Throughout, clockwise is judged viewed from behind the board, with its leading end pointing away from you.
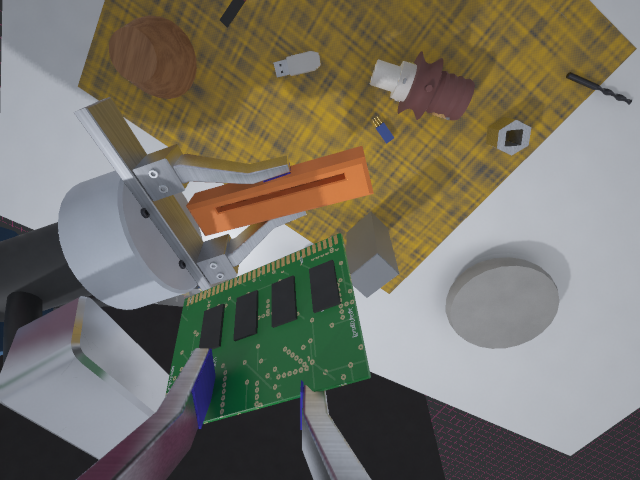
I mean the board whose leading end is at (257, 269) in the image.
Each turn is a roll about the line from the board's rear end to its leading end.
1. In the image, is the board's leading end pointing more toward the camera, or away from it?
Away
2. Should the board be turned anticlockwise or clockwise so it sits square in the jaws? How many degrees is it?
Clockwise, 29 degrees
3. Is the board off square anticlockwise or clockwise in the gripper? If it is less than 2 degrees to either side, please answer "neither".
Anticlockwise
